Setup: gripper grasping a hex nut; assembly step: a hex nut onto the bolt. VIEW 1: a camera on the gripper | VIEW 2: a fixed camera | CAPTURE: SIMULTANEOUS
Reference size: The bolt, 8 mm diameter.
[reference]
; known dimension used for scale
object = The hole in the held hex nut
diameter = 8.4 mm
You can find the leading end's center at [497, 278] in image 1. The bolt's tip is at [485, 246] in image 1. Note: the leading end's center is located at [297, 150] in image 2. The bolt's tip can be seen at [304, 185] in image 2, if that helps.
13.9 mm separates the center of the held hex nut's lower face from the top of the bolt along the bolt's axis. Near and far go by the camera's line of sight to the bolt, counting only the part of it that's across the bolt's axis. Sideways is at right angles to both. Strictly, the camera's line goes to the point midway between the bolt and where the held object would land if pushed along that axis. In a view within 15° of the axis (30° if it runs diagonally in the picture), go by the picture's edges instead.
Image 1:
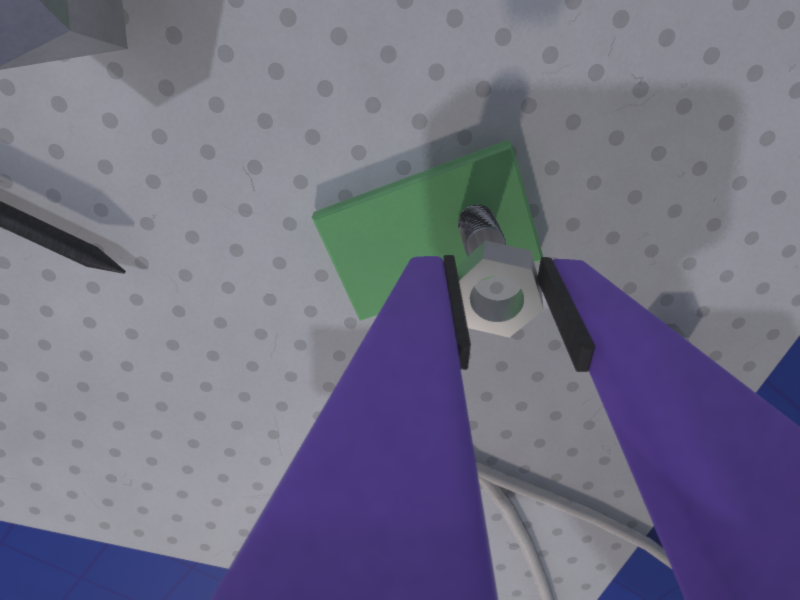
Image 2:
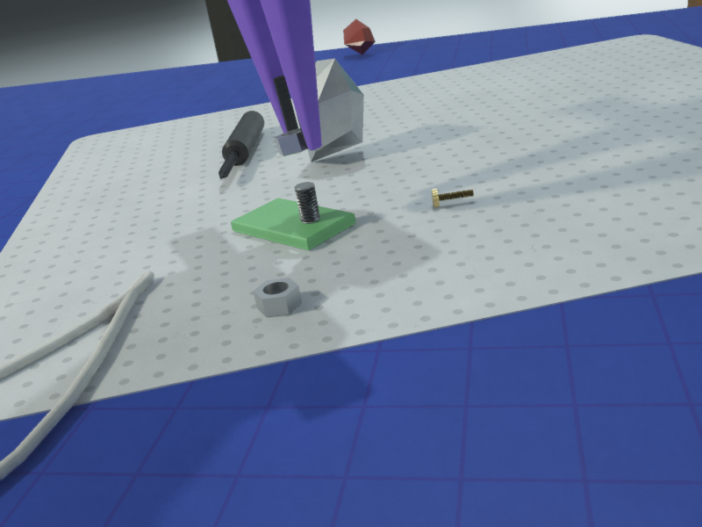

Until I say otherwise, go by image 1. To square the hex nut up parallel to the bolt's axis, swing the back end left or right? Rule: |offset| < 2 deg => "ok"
right
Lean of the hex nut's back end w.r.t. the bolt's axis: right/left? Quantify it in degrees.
left, 11.0 deg
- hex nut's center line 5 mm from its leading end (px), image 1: [497, 293]
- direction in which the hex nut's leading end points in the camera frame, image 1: [0.17, -0.51, 0.84]
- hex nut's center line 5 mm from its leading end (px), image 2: [293, 137]
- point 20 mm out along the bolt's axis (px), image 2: [295, 134]
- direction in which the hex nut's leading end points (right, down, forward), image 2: [0.29, 0.91, 0.31]
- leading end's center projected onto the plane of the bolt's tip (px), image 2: [304, 185]
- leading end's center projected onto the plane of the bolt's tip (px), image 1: [485, 247]
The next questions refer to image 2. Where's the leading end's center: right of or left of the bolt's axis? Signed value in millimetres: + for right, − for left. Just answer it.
-0.1
